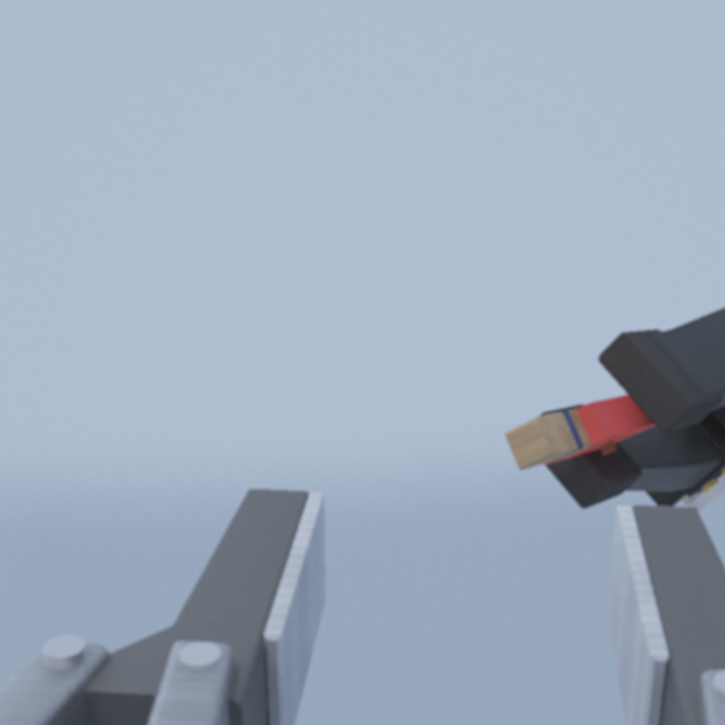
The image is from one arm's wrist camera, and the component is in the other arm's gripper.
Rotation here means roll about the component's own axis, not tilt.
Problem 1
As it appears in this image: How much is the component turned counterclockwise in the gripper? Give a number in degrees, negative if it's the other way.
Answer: -19

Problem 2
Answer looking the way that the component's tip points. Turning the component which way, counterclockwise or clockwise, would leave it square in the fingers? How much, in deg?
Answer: clockwise, 19 degrees

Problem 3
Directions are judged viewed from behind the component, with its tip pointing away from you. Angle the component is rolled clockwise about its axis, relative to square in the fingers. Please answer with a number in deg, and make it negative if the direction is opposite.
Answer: -19

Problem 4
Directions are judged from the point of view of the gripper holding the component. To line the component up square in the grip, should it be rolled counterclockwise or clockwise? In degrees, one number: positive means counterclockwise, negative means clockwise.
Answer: -19
